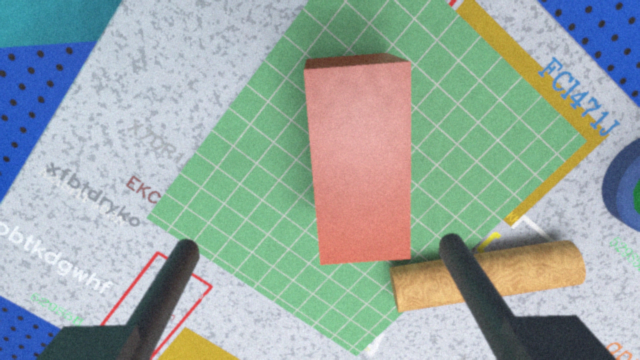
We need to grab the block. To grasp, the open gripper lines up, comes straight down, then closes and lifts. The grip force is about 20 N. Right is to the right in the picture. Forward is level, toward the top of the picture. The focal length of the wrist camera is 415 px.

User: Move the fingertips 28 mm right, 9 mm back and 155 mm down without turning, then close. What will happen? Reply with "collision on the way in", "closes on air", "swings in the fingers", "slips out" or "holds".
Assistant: holds

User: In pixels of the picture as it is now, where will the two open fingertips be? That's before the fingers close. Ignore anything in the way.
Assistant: [292, 156] and [417, 154]

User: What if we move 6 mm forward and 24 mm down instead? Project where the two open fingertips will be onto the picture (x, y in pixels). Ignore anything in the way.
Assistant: [212, 212] and [424, 208]

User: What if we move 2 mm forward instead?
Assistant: [199, 248] and [439, 243]
